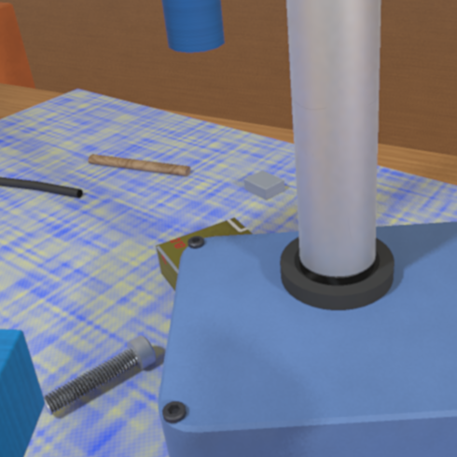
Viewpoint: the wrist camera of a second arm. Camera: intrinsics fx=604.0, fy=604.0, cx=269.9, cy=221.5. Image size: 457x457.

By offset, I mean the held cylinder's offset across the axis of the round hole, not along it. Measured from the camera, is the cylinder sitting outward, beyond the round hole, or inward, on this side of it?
Inward
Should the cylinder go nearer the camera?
No
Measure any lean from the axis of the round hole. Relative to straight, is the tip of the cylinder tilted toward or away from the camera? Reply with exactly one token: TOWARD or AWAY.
TOWARD
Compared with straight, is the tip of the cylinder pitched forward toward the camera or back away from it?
The tip is pitched forward toward the camera.
